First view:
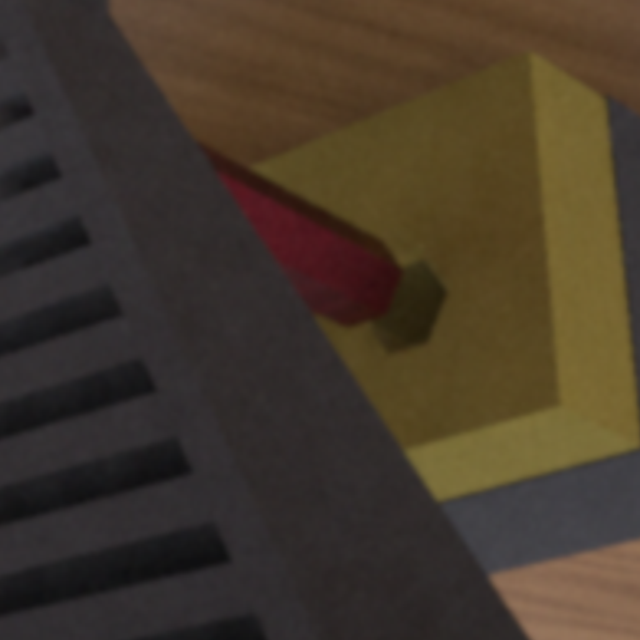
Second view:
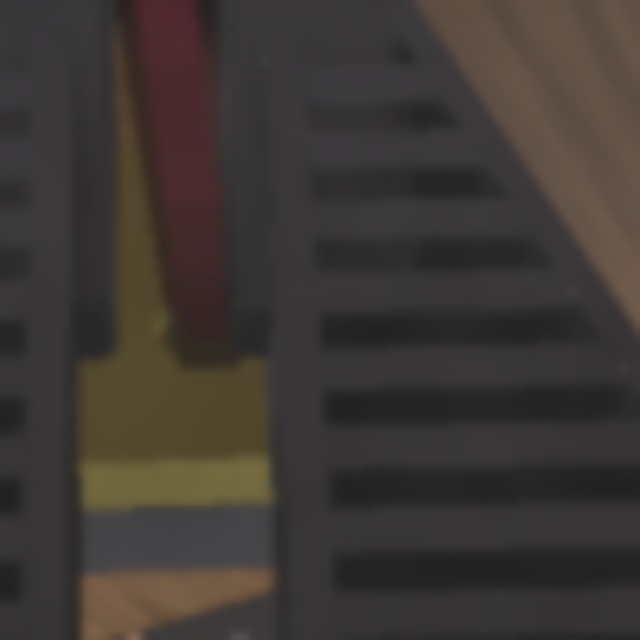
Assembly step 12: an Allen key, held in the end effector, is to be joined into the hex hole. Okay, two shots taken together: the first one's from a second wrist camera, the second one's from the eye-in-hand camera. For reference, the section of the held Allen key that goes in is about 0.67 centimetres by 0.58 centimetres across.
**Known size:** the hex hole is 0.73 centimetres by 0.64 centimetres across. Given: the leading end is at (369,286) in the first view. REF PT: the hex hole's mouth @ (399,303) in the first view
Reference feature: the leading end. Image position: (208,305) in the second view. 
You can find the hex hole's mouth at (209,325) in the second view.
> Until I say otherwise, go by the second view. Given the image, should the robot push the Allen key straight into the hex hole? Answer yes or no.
Yes. It's lined up and straight, so push it straight in.
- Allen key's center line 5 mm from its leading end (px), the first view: (323,262)
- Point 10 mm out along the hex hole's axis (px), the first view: (308,256)
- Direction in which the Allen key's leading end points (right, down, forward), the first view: [0.75, 0.37, 0.56]
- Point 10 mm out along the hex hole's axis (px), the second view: (201,268)
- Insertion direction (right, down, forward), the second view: [0.06, 0.52, 0.85]
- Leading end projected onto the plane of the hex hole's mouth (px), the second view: (210,325)
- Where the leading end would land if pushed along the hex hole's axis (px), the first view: (401,303)
